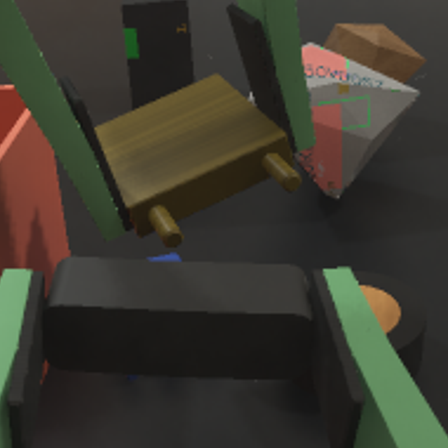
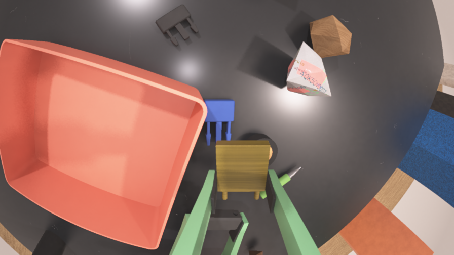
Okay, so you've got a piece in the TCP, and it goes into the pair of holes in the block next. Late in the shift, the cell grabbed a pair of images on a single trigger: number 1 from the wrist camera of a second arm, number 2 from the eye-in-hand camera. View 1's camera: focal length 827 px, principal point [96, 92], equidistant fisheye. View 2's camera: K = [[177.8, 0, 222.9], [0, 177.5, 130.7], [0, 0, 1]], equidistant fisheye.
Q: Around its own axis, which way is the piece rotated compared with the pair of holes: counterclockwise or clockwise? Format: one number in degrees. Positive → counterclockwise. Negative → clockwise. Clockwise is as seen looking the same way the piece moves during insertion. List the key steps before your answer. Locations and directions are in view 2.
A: Across its tip, its midline runs from [222, 198] to [258, 198]
Matched to the pair of holes, that would run from [223, 202] to [257, 194]
So it's rolled about 19° clockwise
Answer: -19

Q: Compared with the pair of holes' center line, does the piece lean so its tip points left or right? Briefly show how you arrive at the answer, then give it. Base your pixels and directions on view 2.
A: Tip at [240, 198]
50 mm back along its center line: [242, 152]
If it were straight, that would be at [262, 153]
The difference has a component of 18.0 px left
At about 1.22 px/mm, that's 18.0 / 1.22 = 14.8 mm
Its back end leans asin(14.8 / 50) = 17° that way, so its tip points right
Answer: right

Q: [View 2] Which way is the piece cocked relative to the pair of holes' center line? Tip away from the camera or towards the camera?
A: away
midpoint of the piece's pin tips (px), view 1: [234, 211]
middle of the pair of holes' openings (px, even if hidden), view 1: [190, 286]
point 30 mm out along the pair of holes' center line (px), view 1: [192, 211]
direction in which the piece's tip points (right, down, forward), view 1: [0.24, 0.33, -0.91]
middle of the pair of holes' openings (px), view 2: [222, 213]
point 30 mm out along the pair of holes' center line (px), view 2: [232, 191]
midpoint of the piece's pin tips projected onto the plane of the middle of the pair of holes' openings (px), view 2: [231, 216]
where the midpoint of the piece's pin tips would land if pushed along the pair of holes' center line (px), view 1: [238, 274]

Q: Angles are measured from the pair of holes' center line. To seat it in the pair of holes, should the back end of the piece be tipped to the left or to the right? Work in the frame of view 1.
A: right

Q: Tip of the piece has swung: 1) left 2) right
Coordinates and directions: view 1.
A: 2

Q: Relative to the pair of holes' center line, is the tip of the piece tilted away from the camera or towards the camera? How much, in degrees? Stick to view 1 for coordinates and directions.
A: 0°
